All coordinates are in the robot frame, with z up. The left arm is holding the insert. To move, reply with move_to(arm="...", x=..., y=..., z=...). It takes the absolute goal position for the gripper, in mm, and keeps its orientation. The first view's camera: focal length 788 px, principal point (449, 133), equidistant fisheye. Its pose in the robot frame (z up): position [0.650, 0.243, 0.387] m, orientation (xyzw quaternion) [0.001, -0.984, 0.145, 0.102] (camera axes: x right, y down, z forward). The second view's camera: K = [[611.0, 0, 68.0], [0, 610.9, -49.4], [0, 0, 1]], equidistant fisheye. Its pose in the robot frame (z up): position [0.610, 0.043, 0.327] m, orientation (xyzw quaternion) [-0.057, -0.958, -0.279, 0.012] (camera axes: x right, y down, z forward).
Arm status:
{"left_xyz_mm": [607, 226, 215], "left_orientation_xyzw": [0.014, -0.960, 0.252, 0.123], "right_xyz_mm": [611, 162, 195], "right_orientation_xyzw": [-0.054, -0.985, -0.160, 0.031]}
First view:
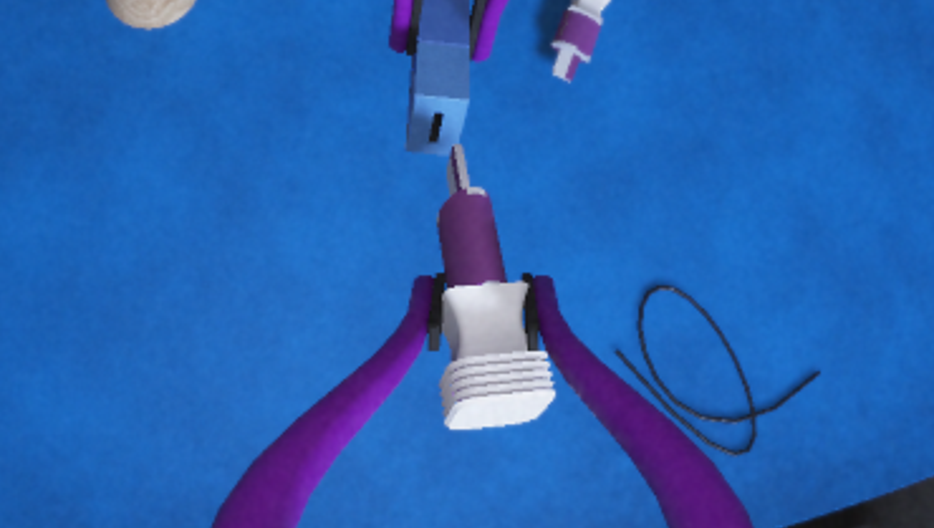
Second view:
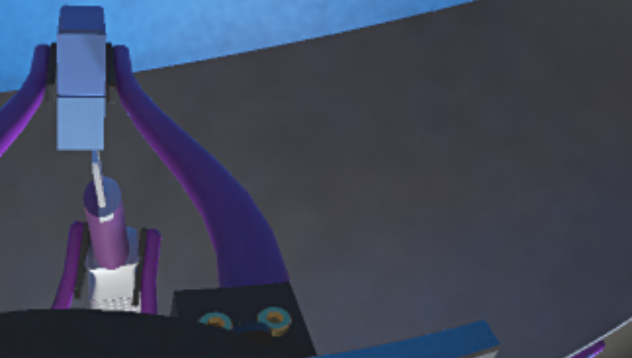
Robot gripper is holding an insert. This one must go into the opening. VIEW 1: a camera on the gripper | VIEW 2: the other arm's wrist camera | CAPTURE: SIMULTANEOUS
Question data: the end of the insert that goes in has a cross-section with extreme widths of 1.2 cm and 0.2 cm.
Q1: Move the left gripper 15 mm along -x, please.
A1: move_to(arm="left", x=592, y=226, z=215)
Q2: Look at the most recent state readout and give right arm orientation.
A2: [-0.054, -0.985, -0.160, 0.031]
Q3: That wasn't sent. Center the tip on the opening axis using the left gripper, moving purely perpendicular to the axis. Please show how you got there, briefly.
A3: Now at [607, 226, 215]
Move by [4, 0, -1]
x: 607 + 4 = 611
y: 226 + 0 = 226
z: 215 - 1 = 214
=> move_to(arm="left", x=611, y=226, z=214)
